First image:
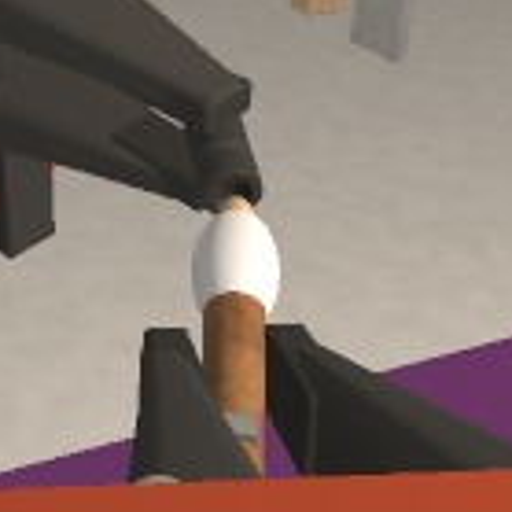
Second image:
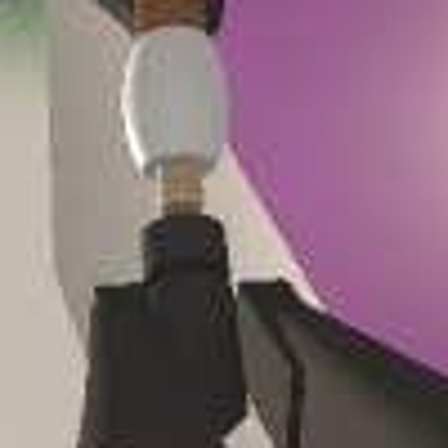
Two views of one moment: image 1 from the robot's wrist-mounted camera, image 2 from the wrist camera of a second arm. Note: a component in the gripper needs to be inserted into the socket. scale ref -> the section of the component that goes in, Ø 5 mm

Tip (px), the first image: (235,209)
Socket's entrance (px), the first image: (232,195)
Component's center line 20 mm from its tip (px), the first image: (234,304)
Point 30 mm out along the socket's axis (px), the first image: (273,340)
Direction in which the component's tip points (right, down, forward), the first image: [0.14, -0.68, 0.72]
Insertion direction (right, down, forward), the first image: [-0.04, -0.67, 0.74]
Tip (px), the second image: (181,208)
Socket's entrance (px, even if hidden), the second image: (182,232)
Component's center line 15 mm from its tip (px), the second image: (175,92)
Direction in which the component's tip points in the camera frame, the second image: [-0.02, 0.93, -0.37]
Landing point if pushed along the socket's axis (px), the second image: (184,231)
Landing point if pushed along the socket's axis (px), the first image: (231,196)
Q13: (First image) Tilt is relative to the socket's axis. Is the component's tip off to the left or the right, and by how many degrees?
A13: The right, 10°
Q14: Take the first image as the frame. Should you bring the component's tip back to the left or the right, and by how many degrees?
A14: The left, 10°
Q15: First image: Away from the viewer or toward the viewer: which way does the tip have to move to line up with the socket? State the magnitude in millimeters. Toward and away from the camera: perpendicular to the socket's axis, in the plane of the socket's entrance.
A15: Toward, 0.1 mm
